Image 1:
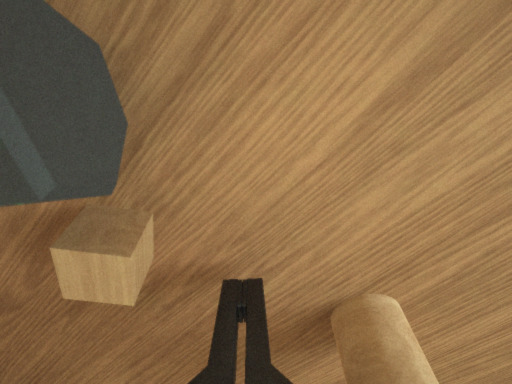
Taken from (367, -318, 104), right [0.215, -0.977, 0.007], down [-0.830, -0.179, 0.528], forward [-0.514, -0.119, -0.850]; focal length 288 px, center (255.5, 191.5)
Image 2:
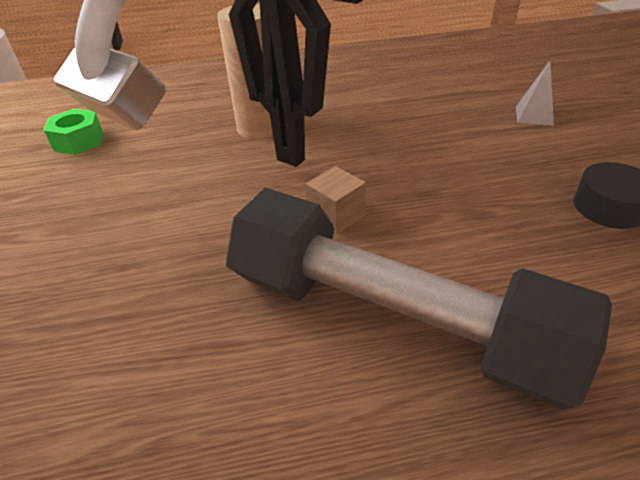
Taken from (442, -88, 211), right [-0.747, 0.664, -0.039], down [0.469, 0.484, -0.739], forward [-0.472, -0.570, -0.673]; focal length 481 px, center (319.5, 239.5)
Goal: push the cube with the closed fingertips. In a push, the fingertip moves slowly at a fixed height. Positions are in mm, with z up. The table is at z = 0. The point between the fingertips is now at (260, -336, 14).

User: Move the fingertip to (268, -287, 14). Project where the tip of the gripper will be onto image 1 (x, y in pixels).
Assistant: (135, 260)

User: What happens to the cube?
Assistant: It slides along with almost no turn.

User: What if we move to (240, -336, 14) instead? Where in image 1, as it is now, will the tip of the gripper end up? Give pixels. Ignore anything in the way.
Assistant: (235, 313)
